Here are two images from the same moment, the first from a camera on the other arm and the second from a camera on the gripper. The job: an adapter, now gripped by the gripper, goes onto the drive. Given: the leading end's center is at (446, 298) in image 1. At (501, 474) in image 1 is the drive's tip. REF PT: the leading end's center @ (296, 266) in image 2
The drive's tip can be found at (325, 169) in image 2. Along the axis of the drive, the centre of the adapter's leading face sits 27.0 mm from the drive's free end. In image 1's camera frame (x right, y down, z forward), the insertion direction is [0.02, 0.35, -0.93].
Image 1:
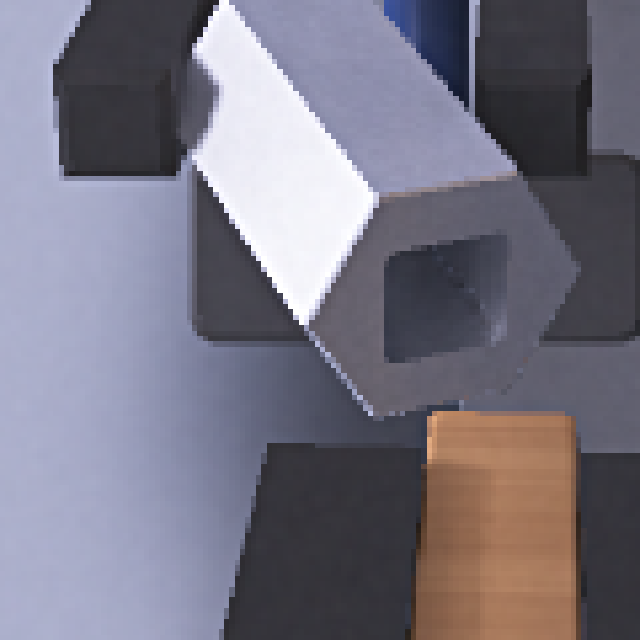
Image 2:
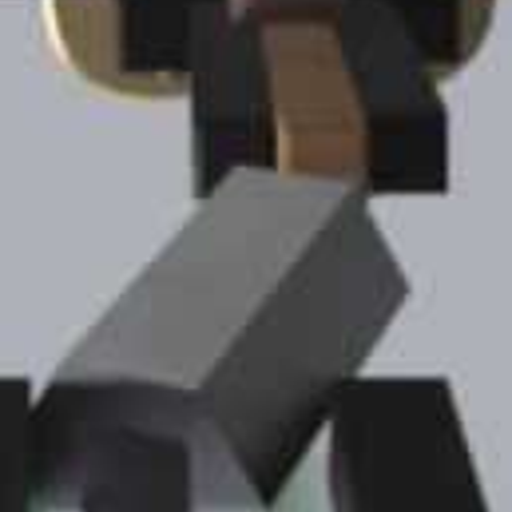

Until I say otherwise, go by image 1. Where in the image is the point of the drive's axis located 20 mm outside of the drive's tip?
(505, 355)
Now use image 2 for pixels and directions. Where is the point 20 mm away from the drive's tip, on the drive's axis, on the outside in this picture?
(339, 226)
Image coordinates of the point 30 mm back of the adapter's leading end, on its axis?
(164, 440)
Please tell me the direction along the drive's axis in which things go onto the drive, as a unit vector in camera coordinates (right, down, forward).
[-0.01, -0.32, 0.95]
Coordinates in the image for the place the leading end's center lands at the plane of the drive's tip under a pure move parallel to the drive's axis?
(282, 184)
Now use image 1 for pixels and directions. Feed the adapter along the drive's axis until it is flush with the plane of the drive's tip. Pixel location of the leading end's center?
(432, 450)
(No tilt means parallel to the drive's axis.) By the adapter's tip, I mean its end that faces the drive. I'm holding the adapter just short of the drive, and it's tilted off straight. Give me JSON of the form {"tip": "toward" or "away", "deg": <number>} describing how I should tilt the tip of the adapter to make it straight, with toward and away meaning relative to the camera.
{"tip": "toward", "deg": 10}
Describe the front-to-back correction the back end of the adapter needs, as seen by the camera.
Leaning away from the camera
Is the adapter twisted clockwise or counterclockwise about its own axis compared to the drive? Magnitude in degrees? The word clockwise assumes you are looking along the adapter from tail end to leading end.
Clockwise, 2°
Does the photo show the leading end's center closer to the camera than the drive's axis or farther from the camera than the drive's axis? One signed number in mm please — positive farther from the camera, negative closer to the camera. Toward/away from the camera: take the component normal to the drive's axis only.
-1.4
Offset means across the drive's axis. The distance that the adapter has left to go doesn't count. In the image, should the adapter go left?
No
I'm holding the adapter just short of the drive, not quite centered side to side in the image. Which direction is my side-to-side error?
Leftward.
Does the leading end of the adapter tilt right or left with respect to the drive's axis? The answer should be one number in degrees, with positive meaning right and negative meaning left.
25
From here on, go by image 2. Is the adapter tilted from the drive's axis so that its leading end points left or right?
Right
